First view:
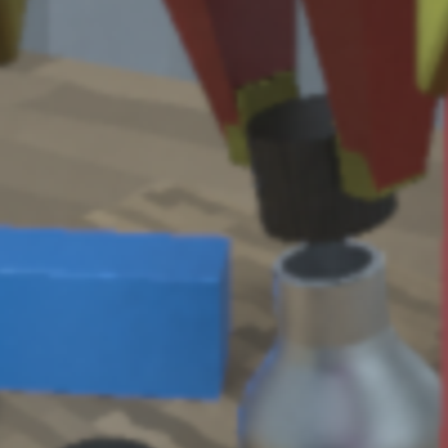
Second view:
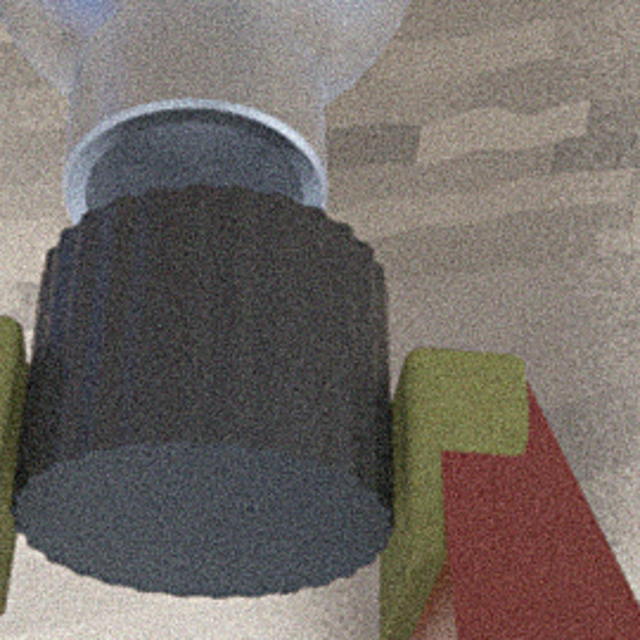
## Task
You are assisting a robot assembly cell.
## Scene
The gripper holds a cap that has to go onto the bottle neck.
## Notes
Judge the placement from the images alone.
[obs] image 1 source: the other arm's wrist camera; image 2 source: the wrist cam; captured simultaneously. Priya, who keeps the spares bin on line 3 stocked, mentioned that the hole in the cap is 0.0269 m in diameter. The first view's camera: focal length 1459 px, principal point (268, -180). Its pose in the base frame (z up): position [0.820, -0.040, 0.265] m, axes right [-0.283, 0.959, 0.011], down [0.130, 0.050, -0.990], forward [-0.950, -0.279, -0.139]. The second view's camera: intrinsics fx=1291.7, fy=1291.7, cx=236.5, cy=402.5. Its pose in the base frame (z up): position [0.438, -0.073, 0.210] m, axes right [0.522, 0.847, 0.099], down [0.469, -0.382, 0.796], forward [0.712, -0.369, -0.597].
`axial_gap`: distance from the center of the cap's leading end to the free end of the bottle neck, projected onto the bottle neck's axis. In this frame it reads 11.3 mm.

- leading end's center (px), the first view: (329, 214)
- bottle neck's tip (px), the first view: (327, 261)
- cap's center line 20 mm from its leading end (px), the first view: (314, 130)
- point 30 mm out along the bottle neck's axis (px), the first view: (314, 133)
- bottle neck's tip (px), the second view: (194, 202)
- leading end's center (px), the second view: (214, 294)
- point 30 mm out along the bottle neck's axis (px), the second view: (188, 474)
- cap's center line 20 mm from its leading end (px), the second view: (204, 493)
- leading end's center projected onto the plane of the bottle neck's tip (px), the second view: (215, 200)
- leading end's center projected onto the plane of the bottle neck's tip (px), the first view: (334, 262)
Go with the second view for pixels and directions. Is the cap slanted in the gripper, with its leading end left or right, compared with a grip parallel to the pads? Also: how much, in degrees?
left, 1.2°
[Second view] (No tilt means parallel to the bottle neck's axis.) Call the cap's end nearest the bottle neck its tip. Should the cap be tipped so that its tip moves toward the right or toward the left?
Its tip should move toward the left.
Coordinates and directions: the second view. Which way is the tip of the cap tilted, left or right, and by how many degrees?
Right, 1.8 degrees
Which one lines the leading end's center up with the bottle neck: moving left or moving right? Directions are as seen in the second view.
left
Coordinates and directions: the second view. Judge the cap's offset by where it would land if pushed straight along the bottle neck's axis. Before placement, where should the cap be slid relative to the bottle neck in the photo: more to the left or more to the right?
It should be slid more to the left.
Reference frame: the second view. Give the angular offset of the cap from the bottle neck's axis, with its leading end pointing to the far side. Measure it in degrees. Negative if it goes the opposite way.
-3.8
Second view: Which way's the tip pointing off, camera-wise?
Toward the camera.
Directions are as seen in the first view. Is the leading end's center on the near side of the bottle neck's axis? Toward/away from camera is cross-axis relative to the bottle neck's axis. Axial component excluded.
yes
